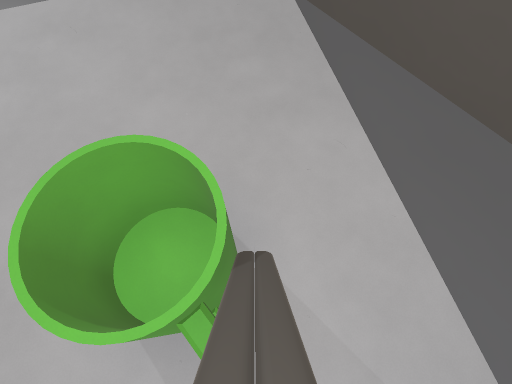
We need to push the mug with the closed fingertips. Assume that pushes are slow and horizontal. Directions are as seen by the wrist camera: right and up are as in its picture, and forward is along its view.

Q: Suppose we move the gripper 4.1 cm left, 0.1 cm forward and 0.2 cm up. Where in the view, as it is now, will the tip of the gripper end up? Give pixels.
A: (152, 250)

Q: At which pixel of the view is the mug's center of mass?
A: (164, 261)

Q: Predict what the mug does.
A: It slides along with almost no turn.
